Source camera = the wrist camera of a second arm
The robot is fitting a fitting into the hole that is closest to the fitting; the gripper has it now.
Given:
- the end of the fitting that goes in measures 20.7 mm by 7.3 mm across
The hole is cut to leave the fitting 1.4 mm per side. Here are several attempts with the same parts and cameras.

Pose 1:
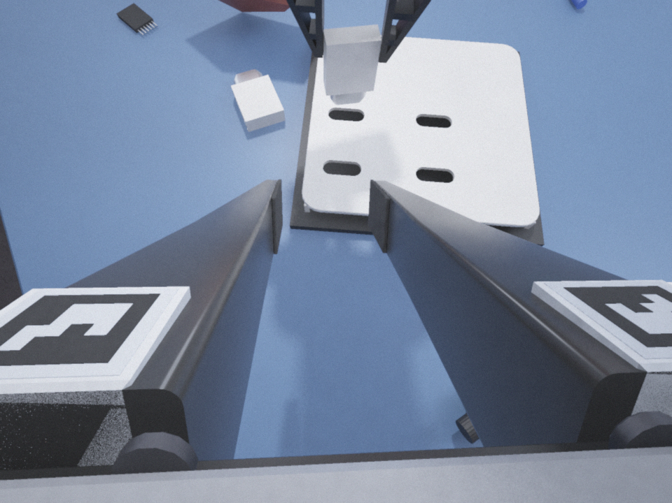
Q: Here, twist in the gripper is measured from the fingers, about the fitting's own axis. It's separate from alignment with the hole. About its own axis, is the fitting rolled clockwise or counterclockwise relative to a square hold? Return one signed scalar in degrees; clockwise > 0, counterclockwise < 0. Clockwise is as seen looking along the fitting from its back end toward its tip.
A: -13.2

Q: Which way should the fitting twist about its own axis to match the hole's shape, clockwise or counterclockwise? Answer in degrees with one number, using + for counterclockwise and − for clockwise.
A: -13.2

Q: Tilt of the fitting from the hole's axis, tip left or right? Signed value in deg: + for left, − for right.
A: 0.5
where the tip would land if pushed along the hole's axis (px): [345, 126]
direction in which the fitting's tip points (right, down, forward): [-0.03, 0.35, 0.94]
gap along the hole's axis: 23 mm

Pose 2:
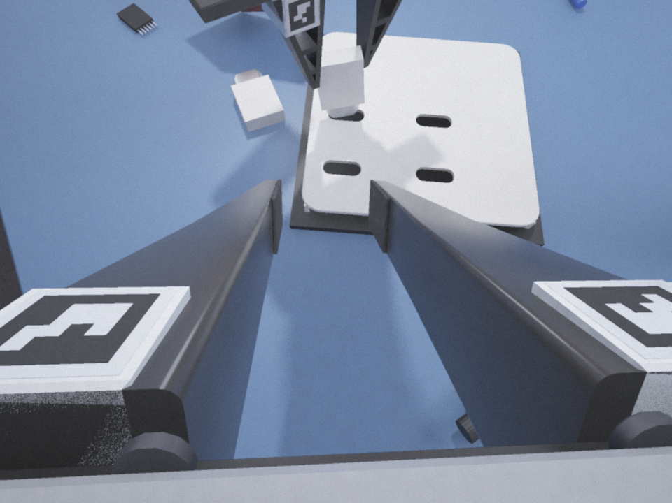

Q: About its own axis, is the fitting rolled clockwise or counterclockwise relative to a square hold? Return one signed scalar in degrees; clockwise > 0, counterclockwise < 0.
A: 24.3

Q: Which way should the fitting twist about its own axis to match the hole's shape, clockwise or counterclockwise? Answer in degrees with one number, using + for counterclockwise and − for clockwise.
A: -11.8

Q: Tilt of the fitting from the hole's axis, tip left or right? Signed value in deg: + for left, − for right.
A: -6.4
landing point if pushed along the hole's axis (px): [343, 115]
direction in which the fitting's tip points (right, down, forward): [0.09, 0.36, 0.93]
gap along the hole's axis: 2 mm

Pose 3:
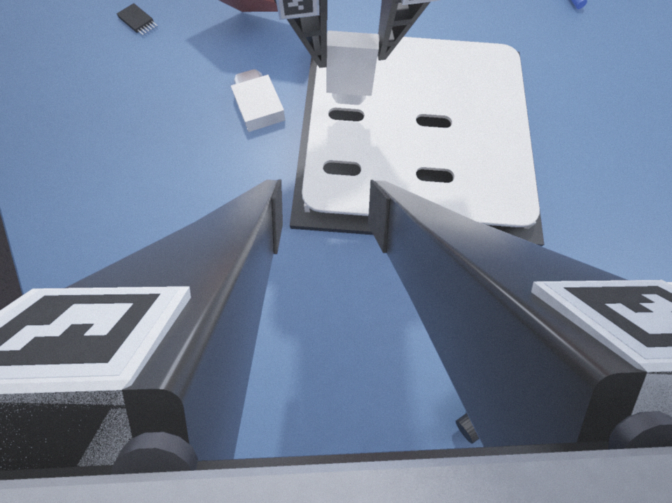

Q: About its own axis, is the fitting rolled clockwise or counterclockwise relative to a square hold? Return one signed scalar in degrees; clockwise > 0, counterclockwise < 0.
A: 13.0

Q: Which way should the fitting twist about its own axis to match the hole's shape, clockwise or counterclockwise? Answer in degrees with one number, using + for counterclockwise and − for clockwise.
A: 0.0

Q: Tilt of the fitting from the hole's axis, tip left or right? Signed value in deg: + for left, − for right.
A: -0.1
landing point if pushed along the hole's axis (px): [347, 114]
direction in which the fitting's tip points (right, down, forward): [-0.02, 0.35, 0.93]
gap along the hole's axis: 13 mm
